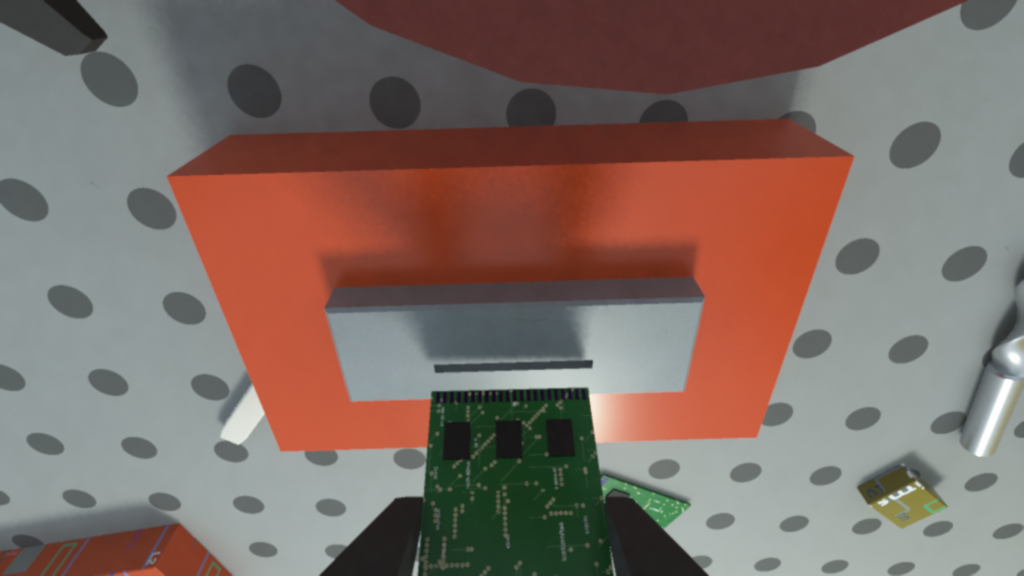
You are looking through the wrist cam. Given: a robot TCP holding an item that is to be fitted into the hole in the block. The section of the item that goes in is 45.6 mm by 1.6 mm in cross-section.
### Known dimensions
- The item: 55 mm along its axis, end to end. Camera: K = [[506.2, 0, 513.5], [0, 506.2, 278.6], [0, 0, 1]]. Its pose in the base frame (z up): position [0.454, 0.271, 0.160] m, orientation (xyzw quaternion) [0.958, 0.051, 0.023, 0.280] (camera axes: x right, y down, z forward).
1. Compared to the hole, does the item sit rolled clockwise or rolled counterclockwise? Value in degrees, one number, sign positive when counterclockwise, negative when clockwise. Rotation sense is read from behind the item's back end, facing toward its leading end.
-2
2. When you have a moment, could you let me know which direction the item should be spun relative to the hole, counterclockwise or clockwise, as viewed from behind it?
Counterclockwise
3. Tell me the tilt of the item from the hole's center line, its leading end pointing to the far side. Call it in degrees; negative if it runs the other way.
-19
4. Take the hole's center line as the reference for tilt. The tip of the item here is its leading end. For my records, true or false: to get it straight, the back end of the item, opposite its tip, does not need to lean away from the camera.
True
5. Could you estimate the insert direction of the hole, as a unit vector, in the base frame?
[0.00, 0.00, -1.00]
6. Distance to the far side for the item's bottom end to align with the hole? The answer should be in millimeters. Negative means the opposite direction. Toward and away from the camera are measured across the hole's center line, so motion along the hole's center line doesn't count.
-3.4
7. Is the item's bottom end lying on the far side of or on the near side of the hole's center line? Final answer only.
Far side
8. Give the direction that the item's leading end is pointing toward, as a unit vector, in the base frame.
[-0.05, 0.32, -0.95]
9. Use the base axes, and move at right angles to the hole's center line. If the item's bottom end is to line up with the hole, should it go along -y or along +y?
+y
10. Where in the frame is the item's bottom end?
x=510, y=390
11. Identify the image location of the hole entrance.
x=513, y=366
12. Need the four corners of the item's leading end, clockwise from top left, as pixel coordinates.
x=432, y=390, x=587, y=386, x=586, y=389, x=433, y=393
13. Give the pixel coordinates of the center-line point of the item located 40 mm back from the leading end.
x=514, y=541
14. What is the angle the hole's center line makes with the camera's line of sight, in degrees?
42°
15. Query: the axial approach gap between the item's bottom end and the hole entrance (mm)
6.3 mm
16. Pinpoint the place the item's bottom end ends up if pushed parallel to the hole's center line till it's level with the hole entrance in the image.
x=509, y=375
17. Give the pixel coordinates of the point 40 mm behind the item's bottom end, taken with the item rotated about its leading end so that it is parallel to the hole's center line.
x=511, y=518
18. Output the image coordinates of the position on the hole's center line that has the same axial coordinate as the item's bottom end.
x=513, y=381
